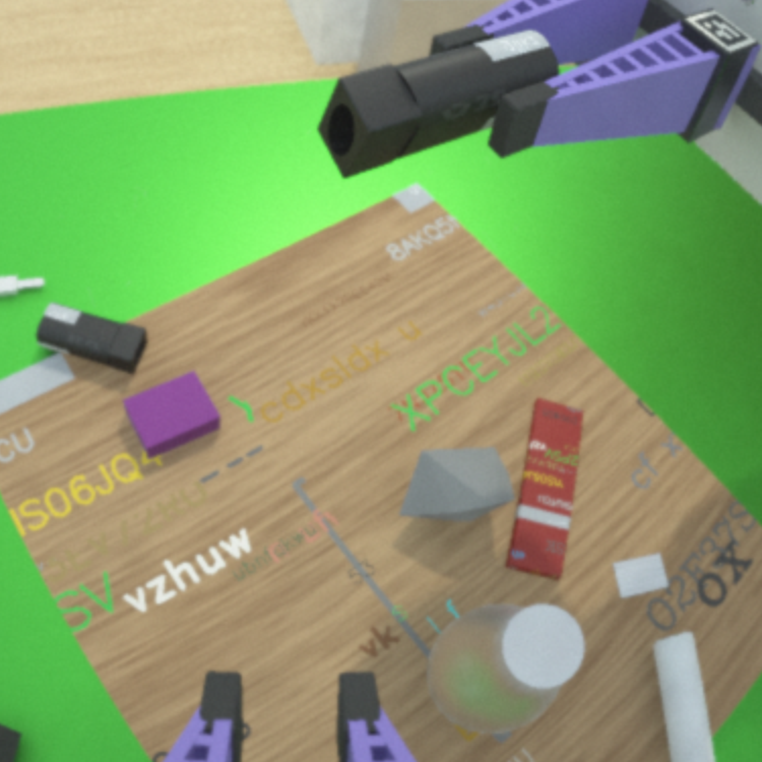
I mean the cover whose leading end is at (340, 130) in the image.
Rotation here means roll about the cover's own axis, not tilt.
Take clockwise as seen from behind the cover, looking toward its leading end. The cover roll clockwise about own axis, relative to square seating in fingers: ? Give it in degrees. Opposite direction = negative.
-20
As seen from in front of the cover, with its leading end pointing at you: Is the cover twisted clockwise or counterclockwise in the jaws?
clockwise
